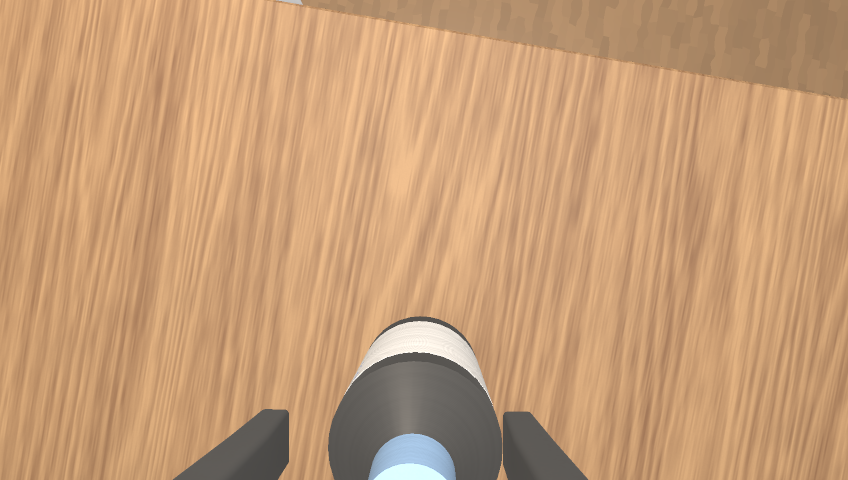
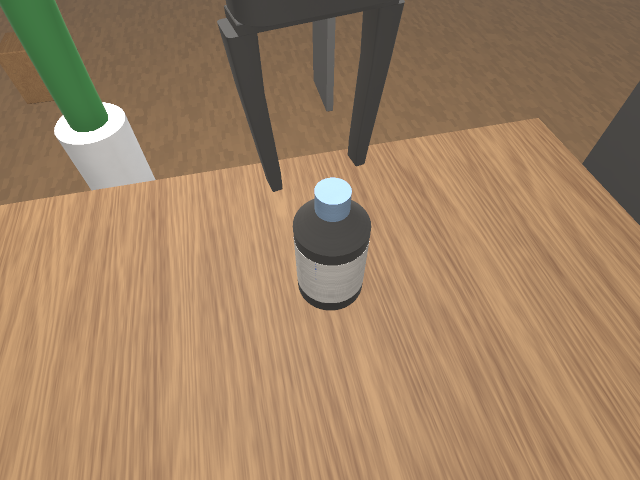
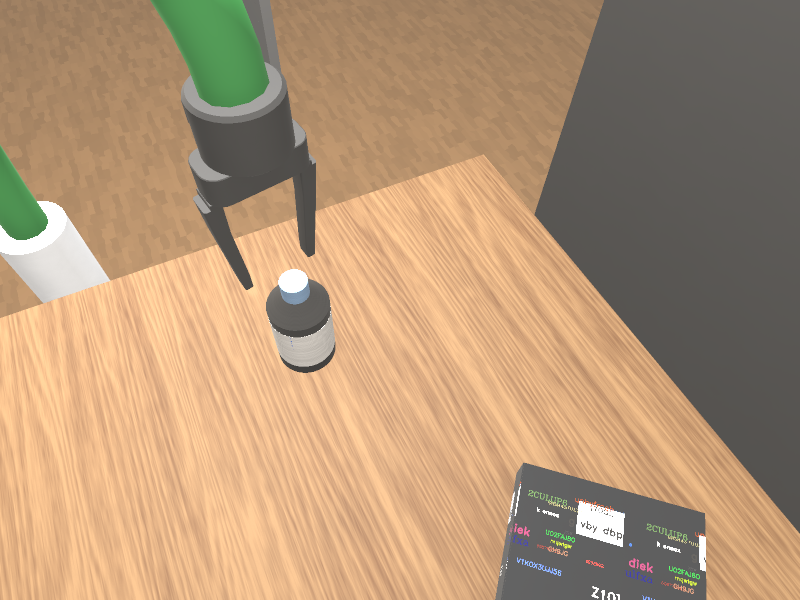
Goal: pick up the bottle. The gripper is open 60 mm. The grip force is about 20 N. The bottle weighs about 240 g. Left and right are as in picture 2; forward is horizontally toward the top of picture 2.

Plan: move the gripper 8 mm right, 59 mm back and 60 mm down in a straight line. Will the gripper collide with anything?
Yes.
